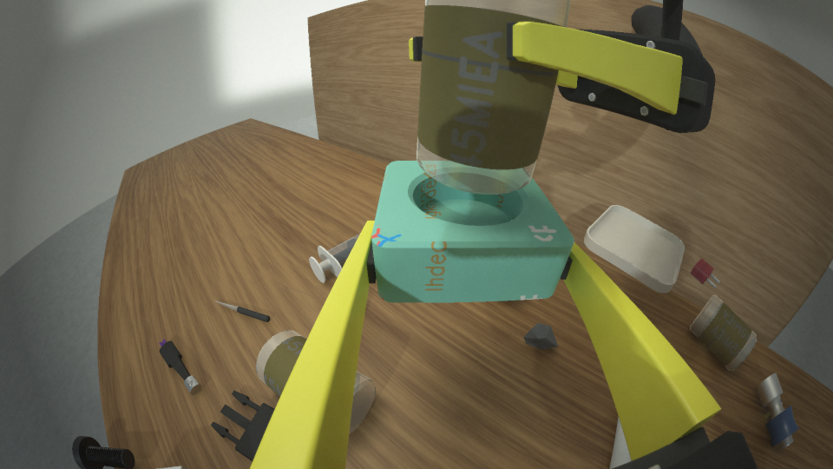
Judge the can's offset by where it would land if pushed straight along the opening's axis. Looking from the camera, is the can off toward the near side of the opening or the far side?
Near side
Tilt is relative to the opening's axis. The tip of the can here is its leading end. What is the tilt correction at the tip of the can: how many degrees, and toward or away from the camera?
4.5° toward the camera
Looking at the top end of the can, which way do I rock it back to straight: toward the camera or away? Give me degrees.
Away from the camera, 4.5°
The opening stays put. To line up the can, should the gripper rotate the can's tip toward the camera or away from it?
Rotate the tip 4.5° toward the camera.
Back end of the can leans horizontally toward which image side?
Right
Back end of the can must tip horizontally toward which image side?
Left
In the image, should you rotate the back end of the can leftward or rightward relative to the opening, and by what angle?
Leftward, 3.8°
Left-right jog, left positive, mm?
1.2 mm
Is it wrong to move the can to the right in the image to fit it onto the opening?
Yes
